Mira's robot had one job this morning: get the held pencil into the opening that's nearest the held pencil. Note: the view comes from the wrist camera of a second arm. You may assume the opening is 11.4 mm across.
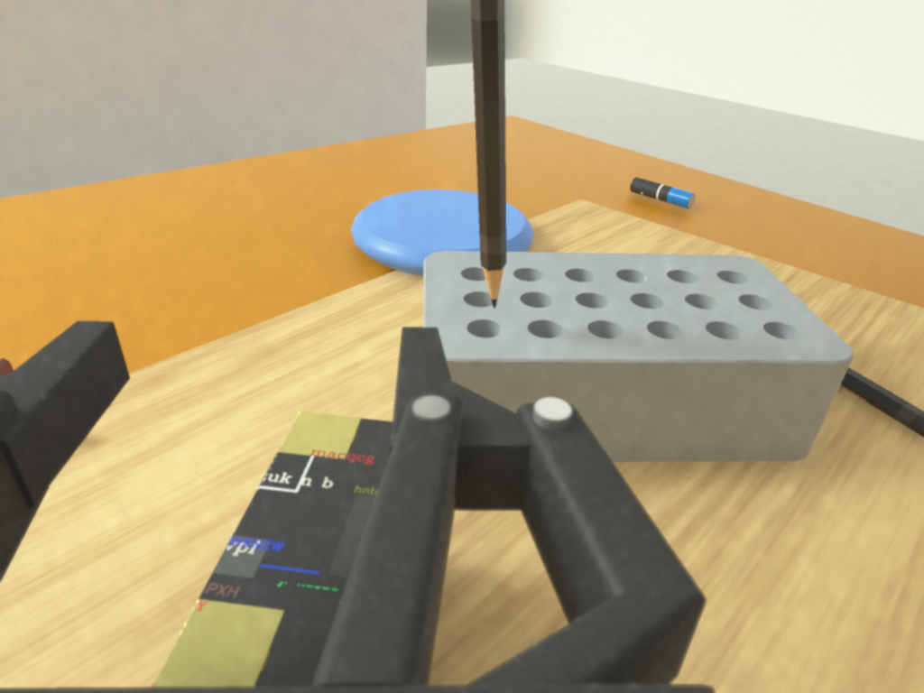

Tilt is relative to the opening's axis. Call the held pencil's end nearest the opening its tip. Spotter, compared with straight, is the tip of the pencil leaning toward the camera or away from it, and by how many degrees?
Away from the camera, 7°
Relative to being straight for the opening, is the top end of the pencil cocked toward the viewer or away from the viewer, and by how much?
Toward the viewer, 7°
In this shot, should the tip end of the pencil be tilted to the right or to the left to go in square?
It should be tilted to the left.
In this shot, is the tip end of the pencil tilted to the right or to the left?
It's tilted to the right.
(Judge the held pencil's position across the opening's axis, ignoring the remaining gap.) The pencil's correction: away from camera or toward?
Toward the camera.
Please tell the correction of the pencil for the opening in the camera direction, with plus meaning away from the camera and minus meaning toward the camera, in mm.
-2 mm
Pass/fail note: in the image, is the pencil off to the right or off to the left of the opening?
Off to the right
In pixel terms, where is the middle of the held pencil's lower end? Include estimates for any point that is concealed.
(494, 307)
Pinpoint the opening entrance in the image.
(484, 328)
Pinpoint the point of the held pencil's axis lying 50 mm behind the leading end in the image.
(491, 152)
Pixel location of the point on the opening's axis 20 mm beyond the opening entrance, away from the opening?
(488, 271)
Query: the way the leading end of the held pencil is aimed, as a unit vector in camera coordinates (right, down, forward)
[0.05, 0.77, 0.63]
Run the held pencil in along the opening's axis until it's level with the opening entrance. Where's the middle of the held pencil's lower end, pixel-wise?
(493, 326)
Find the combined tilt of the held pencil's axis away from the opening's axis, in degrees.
8°
